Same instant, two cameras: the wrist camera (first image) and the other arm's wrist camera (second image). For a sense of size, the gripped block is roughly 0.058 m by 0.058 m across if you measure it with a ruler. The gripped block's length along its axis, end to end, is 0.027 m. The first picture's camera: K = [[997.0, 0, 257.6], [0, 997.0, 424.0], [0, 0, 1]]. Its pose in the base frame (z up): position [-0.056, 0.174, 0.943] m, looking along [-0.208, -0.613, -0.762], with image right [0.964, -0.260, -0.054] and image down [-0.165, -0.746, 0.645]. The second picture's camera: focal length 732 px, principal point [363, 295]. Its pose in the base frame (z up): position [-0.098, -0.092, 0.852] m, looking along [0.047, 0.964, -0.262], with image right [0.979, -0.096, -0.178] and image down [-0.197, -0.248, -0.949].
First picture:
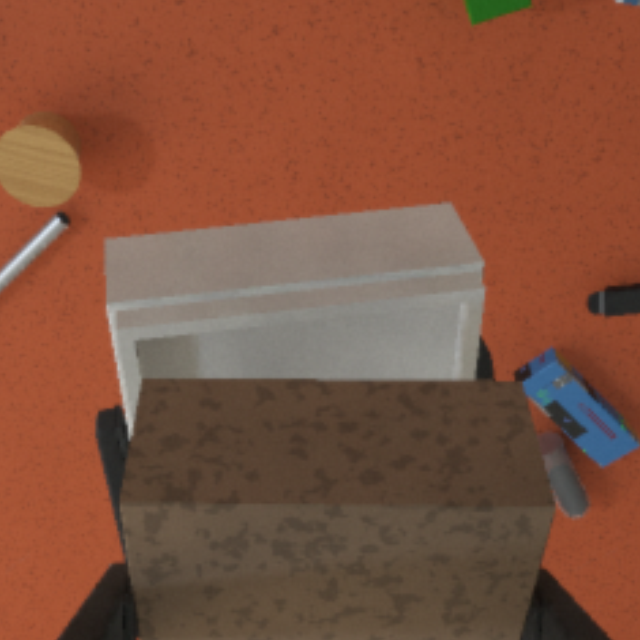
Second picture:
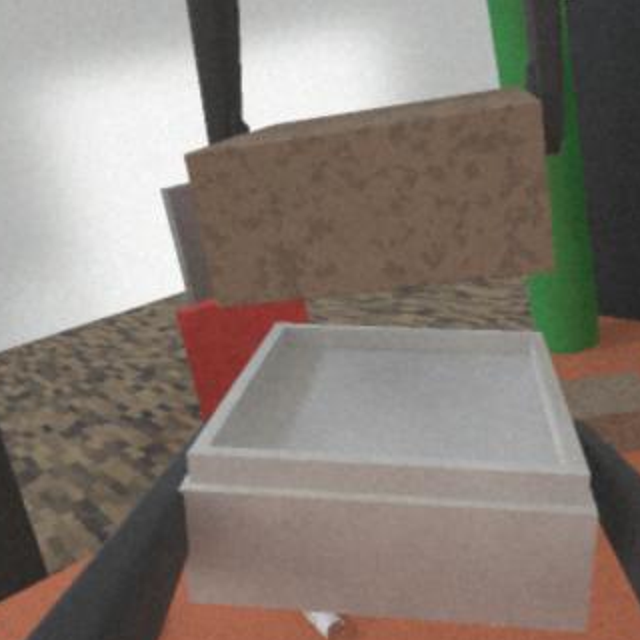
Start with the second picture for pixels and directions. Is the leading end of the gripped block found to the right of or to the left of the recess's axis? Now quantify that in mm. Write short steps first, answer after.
Leading end at [397, 249], recess at [396, 381]
Gap along the axis ≈ 25.8 mm
Pushed straight in, it lands at [396, 365]
Its miss has a component of 0.8 px to the left
Scale that way ≈ 4.75 px/mm
Offset = 0.8 / 4.75 = 0.2 mm
So: left, 0.2 mm

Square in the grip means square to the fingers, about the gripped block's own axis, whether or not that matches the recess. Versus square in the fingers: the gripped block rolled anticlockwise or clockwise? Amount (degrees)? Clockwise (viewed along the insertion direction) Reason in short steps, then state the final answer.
Across its leading end, its midline runs from [263, 265] to [541, 232]
Square in the fingers, that would run from [263, 265] to [541, 232]
So it's rolled about 0°
So: 0°

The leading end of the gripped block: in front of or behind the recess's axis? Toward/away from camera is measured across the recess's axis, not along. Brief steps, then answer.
The second picture: leading end at [397, 249], recess at [396, 381]
The first picture: leading end at [324, 509], recess at [306, 446]
Let g be the gap along the axis, d the offset away from the second picture's camera, and s the offset to the right in the second picture
s ≈ -0.2 mm
In the second picture it looks 27.1 mm out along the axis: 0.91 g + 0.41 d = 27.1
In the first picture it looks 11.2 mm out along the axis: 0.68 g - 0.73 d + 0.07 s = 11.2
Solving: g = 25.9 mm, d = 8.7 mm
So: behind

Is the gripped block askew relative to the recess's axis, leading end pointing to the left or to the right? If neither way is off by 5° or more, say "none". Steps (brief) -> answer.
Leading end at [397, 249]
20 mm back along its center line: [382, 151]
If it were straight, that would be at [398, 150]
The difference has a component of 15.3 px to the left
At about 5.06 px/mm, that's 15.3 / 5.06 = 3.0 mm
Its back end leans asin(3.0 / 20) = 9° that way, so its leading end points to the right
So: right

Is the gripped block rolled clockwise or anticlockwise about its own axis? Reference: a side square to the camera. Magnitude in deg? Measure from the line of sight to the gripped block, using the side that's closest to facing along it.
clockwise, 8°

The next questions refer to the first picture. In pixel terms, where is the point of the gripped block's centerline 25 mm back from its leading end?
[328, 627]

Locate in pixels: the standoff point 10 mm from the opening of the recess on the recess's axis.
[314, 481]

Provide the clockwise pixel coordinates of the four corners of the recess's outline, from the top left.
[133, 340], [469, 302], [444, 532], [170, 567]

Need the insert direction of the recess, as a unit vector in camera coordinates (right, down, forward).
[-0.12, -0.64, 0.75]

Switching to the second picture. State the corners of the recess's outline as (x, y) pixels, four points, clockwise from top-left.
[284, 327], [531, 335], [569, 465], [208, 446]

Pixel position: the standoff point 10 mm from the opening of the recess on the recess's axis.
[397, 335]

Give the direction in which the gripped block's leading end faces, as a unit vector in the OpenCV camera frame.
[0.16, 0.95, 0.28]

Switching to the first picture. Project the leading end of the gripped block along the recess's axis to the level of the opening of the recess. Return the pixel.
[301, 414]
